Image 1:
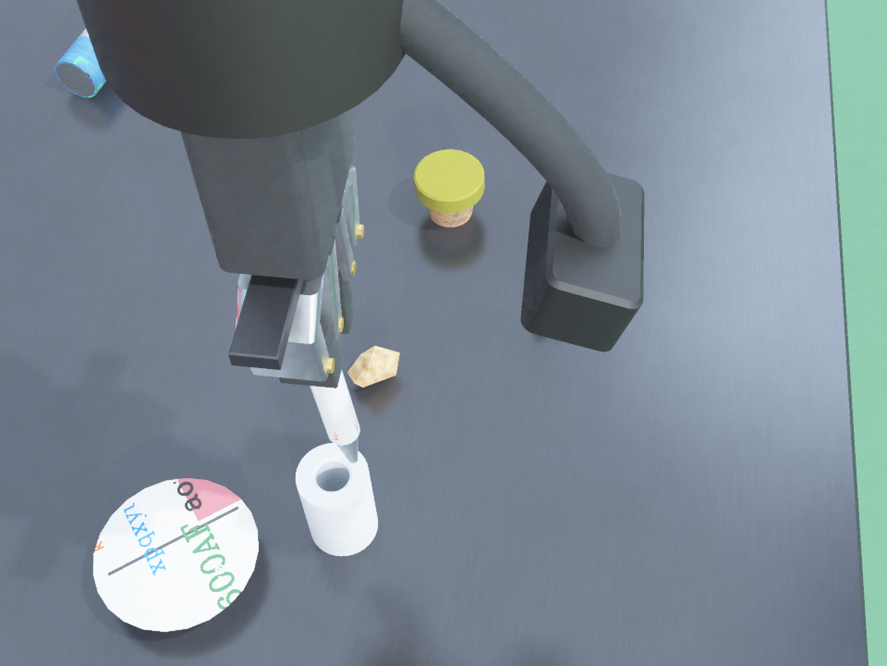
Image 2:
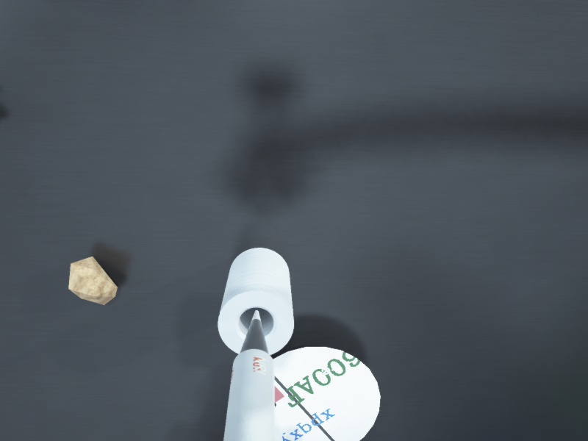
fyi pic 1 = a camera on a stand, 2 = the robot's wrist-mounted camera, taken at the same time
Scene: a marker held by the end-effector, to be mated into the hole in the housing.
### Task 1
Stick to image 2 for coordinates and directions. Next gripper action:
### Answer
Swing the marker's back end 4° towards the camera, pivoting on its leading end. Shift the marker 11 mm away from the camera. Then push it straight in.
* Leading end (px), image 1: (356, 468)
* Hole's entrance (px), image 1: (332, 474)
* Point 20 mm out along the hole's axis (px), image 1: (326, 450)
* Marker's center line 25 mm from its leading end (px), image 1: (345, 435)
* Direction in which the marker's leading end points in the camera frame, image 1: [0.09, 0.58, 0.81]
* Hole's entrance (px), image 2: (256, 324)
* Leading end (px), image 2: (256, 311)
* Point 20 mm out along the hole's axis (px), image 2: (253, 356)
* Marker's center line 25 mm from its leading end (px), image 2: (254, 358)
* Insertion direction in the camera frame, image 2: [-0.05, -0.29, 0.95]
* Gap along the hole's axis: 9 mm
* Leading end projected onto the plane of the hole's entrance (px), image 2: (257, 299)
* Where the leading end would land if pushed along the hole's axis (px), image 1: (358, 479)
